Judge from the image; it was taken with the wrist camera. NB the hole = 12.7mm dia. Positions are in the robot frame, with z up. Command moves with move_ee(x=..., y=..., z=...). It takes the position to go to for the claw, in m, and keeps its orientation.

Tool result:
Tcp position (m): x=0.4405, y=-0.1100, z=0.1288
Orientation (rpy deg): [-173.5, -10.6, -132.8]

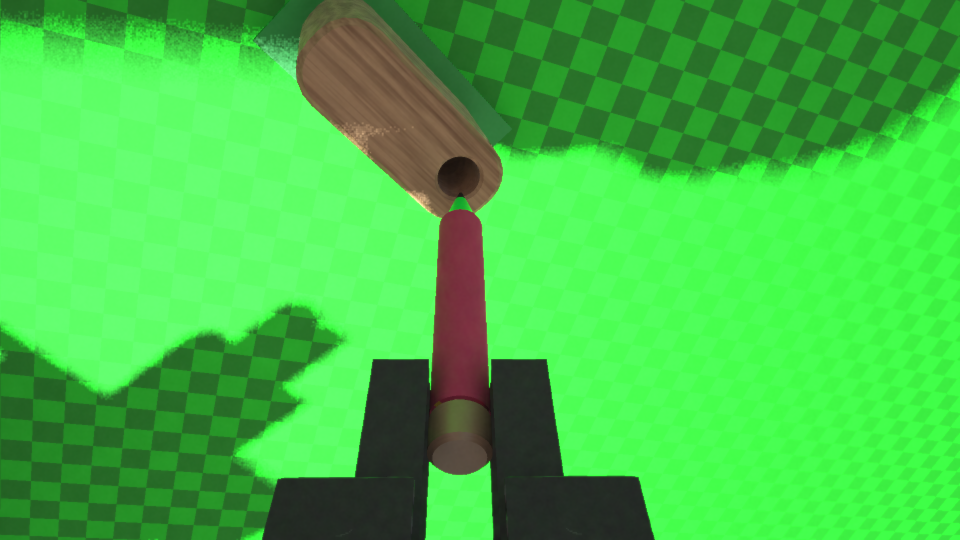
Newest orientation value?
[-173.5, -10.6, -132.8]
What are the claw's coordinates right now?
x=0.4405, y=-0.1100, z=0.1288
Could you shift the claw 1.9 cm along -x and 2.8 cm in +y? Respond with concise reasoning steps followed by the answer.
Now at x=0.4405, y=-0.1100, z=0.1288
Move by x=-0.0190, y=0.0280, z=0.0000
x: 0.4405 - 0.0190 = 0.4215
y: -0.1100 + 0.0280 = -0.0820
z: 0.1288 + 0.0000 = 0.1288
Answer: move_ee(x=0.4215, y=-0.0820, z=0.1288)
